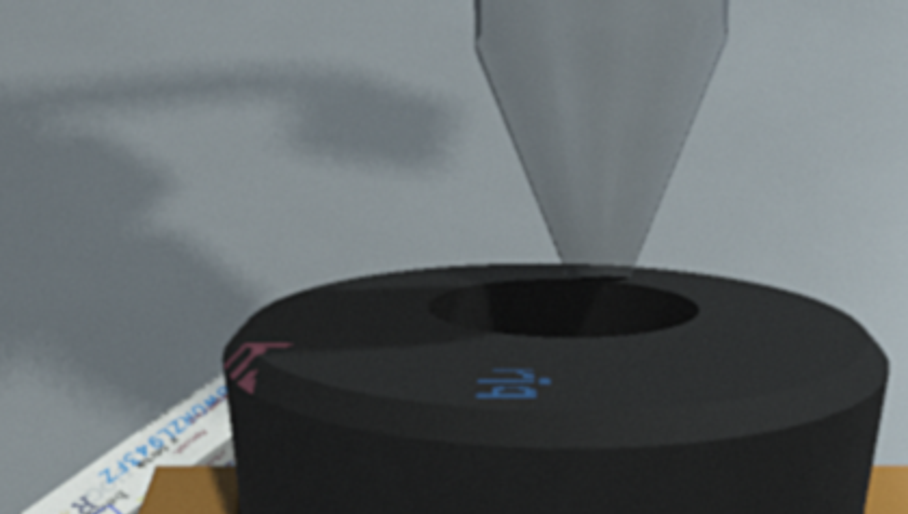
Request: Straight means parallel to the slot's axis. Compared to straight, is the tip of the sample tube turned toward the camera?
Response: Yes
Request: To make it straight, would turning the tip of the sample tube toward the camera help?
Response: No
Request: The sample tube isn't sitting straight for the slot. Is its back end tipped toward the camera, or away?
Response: Away
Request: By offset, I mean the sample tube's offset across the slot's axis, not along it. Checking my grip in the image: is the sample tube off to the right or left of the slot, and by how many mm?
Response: Right, 3.2 mm
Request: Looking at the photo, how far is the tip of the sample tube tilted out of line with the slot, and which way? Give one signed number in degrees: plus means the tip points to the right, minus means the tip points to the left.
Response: 2°
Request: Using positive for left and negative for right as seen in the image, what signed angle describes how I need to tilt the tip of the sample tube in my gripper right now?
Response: 2°
